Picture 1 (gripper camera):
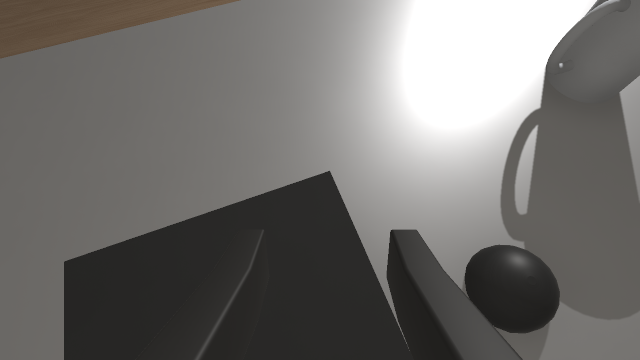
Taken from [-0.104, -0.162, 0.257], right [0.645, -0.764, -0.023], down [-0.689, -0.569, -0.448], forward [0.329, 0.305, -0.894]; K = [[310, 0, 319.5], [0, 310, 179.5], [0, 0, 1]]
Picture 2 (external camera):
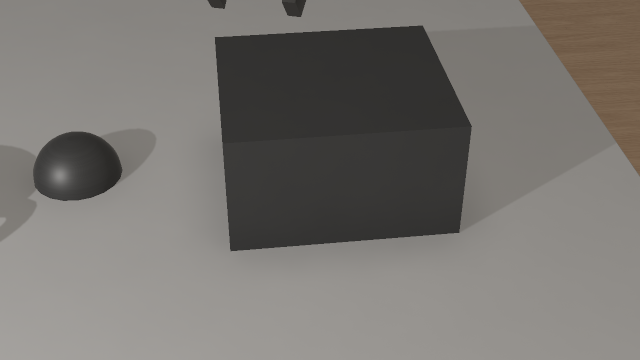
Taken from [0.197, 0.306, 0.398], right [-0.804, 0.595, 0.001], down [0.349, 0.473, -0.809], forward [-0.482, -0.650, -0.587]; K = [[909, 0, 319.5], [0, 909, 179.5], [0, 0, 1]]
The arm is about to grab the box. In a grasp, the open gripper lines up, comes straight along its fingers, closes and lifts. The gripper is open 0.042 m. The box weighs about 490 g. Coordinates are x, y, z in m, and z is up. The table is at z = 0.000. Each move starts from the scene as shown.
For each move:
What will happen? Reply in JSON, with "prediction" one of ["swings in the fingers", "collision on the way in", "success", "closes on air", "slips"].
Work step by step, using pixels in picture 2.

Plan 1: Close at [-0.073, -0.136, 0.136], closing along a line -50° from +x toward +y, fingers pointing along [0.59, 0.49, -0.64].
Open fingertips: [214, 30] and [278, 38]
Their height above the table: 0.136 m
Way in: clear.
Between the pads: nothing. They close 0.054 m to the side of it.
Answer: {"prediction": "closes on air"}

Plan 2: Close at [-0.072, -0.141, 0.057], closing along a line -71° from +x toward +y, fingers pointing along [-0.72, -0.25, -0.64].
Open fingertips: [222, 127] and [270, 146]
Their height above the table: 0.057 m
Way in: a finger hits the box at [222, 143].
Answer: {"prediction": "collision on the way in"}
